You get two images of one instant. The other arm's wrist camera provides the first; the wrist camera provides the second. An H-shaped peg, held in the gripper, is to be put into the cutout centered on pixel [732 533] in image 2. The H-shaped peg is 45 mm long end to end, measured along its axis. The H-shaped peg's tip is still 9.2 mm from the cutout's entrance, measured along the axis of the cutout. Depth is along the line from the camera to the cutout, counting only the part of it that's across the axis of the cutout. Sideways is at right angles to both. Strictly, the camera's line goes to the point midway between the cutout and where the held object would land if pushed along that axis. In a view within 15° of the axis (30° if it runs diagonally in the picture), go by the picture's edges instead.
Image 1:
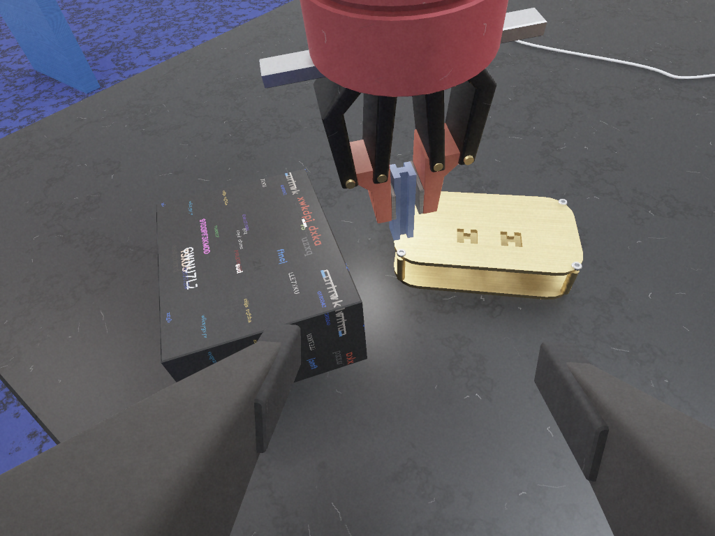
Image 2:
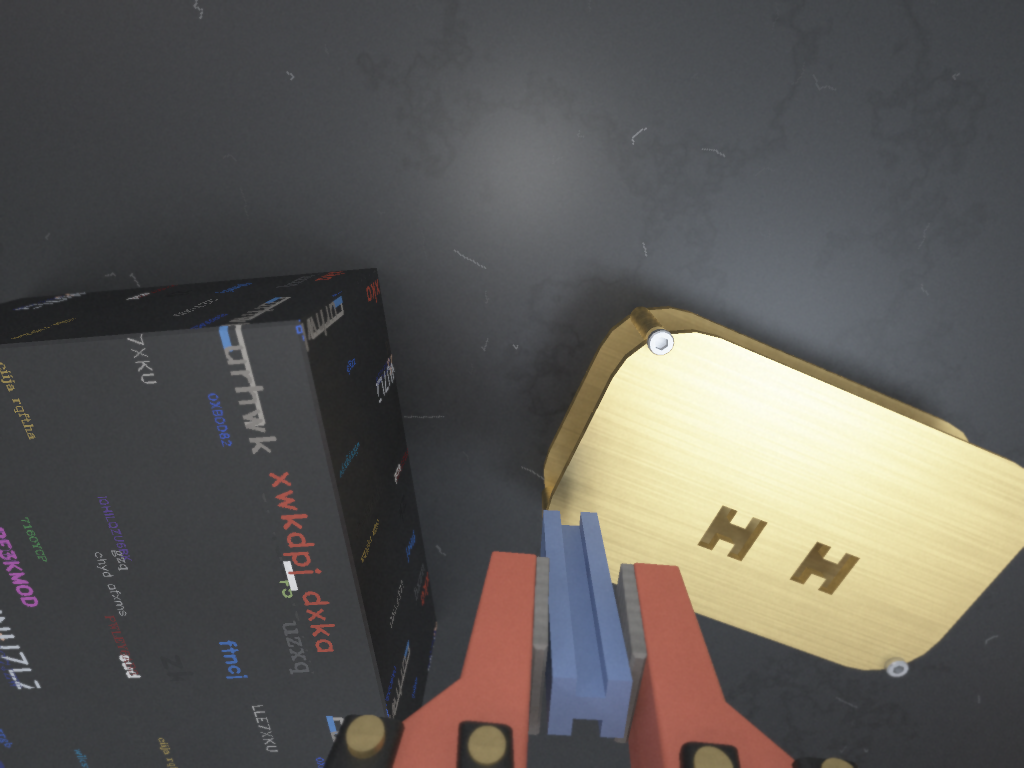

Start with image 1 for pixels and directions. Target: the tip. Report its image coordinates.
(401, 232)

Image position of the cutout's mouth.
(467, 236)

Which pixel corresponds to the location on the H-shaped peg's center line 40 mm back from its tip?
(402, 177)

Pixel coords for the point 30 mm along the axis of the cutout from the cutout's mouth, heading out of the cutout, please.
(474, 197)

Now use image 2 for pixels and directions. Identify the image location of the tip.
(568, 533)

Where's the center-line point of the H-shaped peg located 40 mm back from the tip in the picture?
(585, 682)

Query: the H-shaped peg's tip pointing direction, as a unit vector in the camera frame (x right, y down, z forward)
[0.02, -0.36, 0.93]

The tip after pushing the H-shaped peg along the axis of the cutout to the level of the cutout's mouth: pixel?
(565, 511)

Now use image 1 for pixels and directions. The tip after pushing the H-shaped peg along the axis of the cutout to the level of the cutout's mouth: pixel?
(401, 243)

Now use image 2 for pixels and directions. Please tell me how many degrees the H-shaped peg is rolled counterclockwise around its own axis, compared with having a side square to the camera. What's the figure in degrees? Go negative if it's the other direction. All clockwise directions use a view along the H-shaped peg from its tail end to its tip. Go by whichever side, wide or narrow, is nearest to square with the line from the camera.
-10

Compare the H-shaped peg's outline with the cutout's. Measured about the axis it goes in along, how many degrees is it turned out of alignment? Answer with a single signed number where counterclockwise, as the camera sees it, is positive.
+20 degrees

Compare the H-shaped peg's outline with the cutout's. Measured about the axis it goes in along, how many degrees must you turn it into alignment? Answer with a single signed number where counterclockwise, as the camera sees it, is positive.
-20 degrees

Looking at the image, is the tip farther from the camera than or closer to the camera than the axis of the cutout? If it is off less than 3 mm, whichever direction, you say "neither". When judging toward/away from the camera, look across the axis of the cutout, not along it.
closer

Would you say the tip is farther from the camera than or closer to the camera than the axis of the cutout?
closer

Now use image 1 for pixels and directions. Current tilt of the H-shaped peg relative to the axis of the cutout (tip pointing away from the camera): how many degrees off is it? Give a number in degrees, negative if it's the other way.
0
